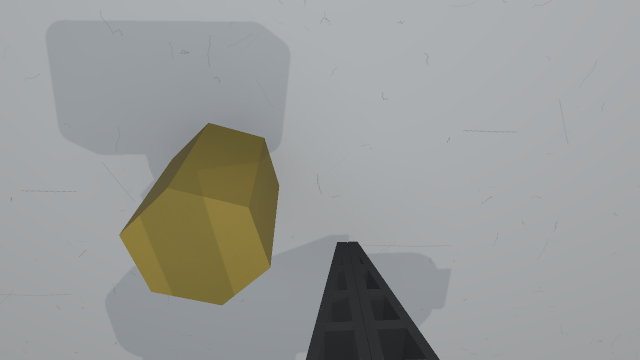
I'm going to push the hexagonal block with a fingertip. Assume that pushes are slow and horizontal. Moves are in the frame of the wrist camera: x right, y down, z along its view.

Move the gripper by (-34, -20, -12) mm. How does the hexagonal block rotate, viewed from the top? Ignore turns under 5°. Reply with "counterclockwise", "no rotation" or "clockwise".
no rotation

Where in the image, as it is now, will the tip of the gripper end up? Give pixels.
(249, 198)

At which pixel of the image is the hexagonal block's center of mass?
(214, 205)
